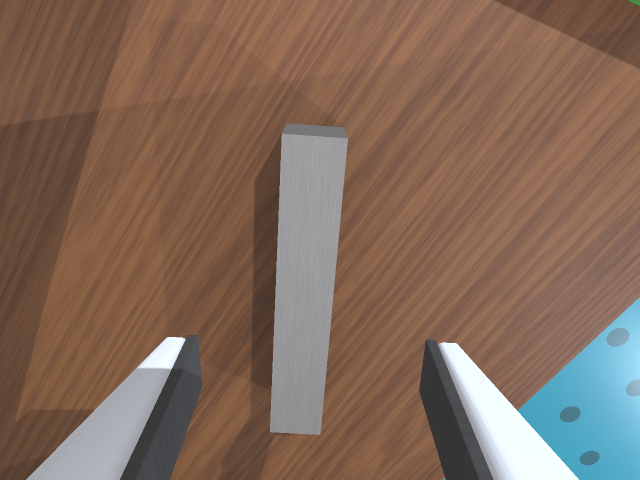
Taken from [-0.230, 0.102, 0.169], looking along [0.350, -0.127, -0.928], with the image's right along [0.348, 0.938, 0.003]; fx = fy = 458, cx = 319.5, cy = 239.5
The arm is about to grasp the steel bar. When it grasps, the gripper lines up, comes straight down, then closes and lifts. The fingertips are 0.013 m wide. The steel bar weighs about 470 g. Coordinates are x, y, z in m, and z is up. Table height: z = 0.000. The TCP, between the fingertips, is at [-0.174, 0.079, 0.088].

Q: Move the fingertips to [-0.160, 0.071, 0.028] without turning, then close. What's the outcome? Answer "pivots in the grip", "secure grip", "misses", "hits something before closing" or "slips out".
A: misses

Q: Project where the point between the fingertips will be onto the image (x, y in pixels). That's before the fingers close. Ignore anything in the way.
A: [304, 292]
